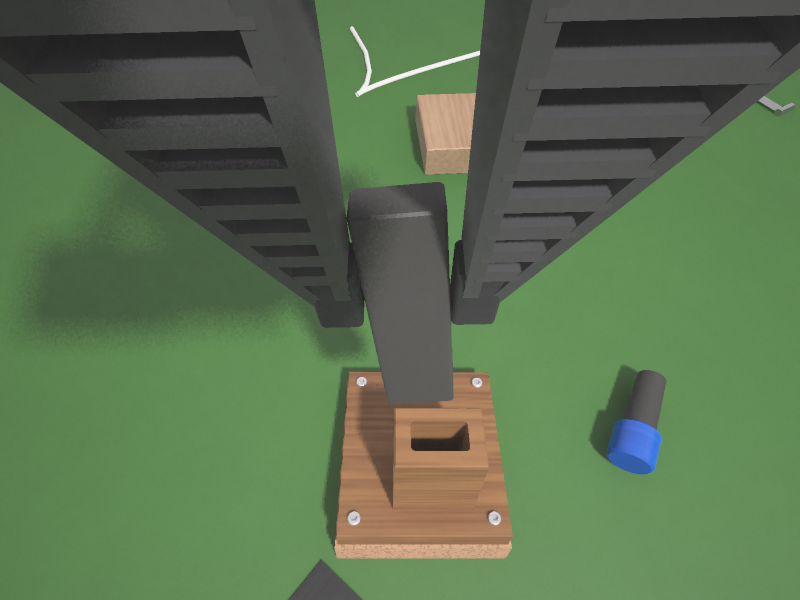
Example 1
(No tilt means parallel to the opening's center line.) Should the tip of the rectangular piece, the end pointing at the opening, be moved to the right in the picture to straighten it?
No
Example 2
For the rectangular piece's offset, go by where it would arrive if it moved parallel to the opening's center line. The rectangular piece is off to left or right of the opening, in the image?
Left
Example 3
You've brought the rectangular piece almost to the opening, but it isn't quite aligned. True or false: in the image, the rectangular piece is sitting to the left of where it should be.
True
